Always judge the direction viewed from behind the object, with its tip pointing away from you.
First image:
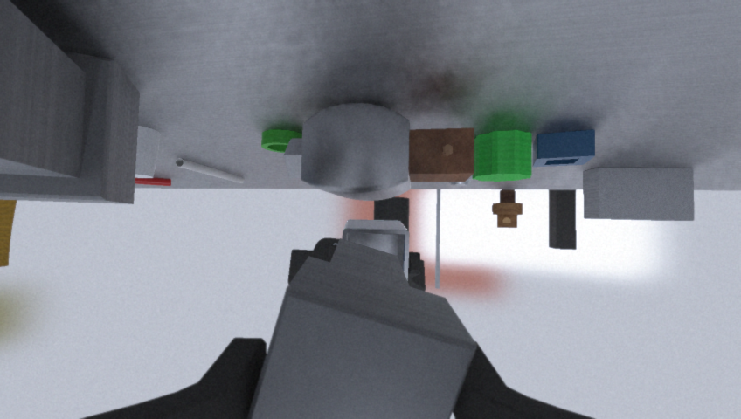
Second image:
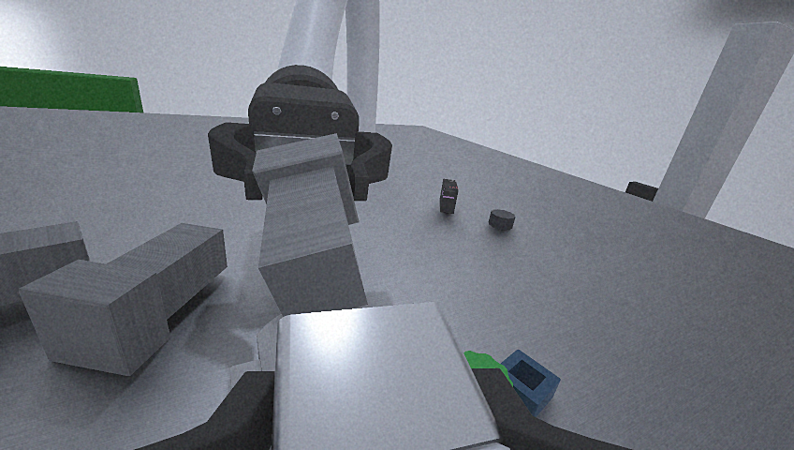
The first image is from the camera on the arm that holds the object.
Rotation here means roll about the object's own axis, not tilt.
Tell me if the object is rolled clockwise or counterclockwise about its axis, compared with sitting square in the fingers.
Clockwise

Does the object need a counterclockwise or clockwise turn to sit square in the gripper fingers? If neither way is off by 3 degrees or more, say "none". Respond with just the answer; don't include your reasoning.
Counterclockwise
